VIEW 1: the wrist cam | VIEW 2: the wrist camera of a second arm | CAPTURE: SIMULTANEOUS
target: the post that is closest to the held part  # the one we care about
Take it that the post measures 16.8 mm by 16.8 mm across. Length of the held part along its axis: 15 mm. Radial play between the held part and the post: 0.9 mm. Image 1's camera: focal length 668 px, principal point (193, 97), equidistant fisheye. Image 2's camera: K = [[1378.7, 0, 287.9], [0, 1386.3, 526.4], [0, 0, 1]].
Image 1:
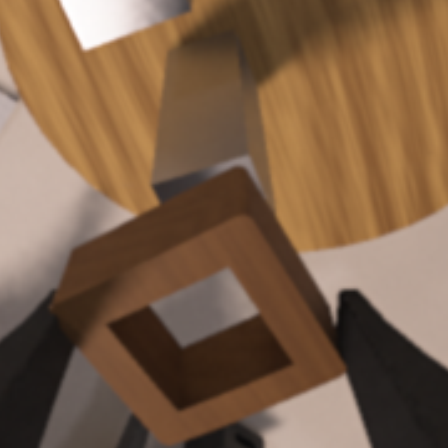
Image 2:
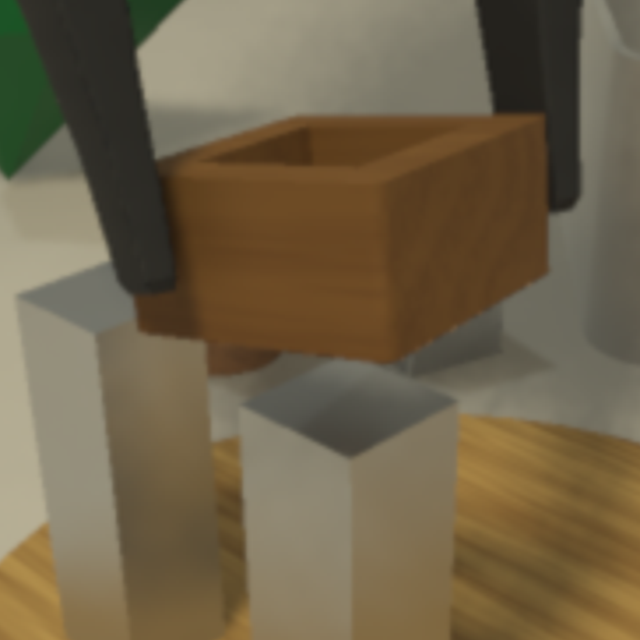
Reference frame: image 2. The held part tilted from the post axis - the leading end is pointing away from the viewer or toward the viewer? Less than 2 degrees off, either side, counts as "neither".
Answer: toward
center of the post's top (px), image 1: (216, 209)
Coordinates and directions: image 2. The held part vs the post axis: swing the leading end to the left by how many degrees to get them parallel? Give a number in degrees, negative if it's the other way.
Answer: 4.7
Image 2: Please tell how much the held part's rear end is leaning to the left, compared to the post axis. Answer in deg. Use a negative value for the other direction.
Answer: 4.7
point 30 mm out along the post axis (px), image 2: (347, 122)
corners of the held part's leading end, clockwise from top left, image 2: (131, 334), (311, 254), (555, 272), (392, 366)
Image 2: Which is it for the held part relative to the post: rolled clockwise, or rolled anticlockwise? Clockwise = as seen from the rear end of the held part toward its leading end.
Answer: anticlockwise
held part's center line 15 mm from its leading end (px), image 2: (332, 147)
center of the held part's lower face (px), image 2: (346, 302)
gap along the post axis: 13.6 mm
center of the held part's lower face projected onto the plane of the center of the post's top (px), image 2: (347, 424)
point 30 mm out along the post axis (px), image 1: (219, 346)
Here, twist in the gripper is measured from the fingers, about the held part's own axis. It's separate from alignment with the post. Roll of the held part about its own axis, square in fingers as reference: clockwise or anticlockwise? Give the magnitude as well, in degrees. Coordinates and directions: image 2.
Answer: anticlockwise, 30.1 degrees
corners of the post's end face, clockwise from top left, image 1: (150, 184), (248, 155), (279, 232), (187, 258)
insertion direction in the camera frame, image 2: [0.03, 0.84, 0.55]
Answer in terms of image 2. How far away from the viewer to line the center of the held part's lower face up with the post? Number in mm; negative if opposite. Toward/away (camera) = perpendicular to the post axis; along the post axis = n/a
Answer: 4.6
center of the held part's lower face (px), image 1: (203, 283)
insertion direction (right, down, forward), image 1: [0.02, -0.46, 0.89]
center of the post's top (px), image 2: (348, 402)
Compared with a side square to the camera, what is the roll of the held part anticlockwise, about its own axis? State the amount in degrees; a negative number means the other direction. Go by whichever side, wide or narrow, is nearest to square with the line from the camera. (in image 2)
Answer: -35.9
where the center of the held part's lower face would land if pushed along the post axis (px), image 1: (203, 228)
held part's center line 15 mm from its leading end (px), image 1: (201, 344)
